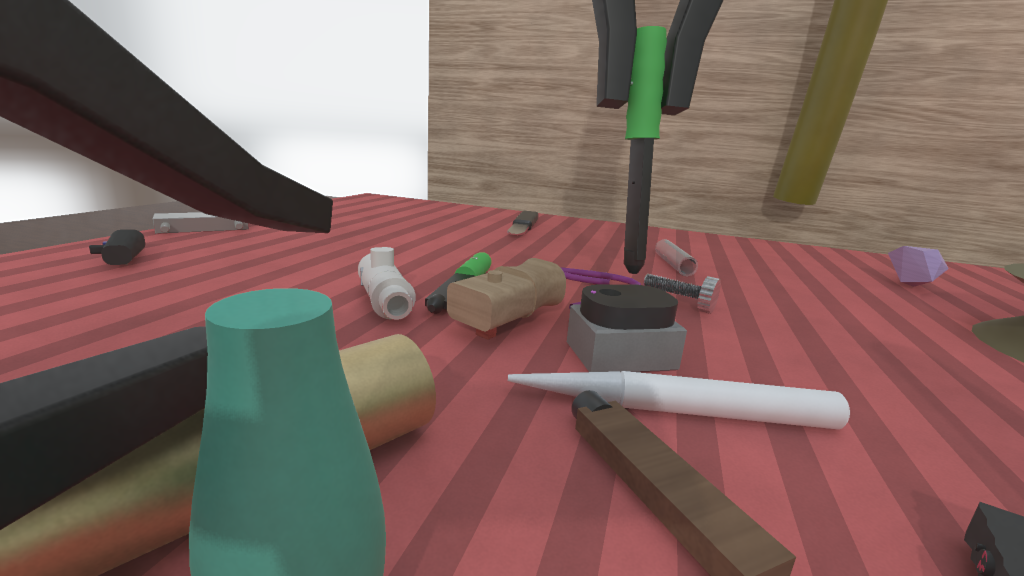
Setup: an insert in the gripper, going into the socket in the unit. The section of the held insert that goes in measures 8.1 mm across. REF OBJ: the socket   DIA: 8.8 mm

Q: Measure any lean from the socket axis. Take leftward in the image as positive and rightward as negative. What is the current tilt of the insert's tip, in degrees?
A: -5°
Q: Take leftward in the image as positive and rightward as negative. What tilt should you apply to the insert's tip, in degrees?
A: 5°
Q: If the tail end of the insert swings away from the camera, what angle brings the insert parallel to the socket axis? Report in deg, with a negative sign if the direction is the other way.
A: -5
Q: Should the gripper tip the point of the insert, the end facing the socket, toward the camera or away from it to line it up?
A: Away from it
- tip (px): (633, 273)
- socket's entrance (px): (610, 292)
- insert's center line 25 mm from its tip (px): (637, 209)
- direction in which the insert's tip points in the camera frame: [-0.01, 0.97, 0.22]
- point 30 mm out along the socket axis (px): (620, 217)
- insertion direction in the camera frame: [-0.07, 0.95, 0.32]
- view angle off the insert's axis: 79 degrees
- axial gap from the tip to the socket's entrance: 8.1 mm
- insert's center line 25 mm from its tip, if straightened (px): (642, 210)
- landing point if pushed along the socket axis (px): (630, 292)
